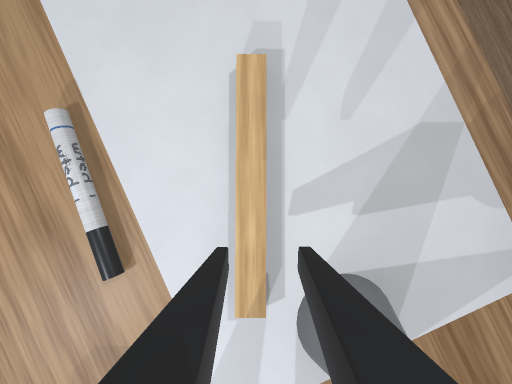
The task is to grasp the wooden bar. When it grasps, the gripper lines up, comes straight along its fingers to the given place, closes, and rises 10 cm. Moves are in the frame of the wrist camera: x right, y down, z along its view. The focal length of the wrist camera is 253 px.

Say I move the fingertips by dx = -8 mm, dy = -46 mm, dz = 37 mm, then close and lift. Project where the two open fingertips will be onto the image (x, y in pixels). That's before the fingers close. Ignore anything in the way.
[223, 184] and [279, 183]

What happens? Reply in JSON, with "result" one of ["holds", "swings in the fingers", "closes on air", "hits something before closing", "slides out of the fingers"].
{"result": "closes on air"}
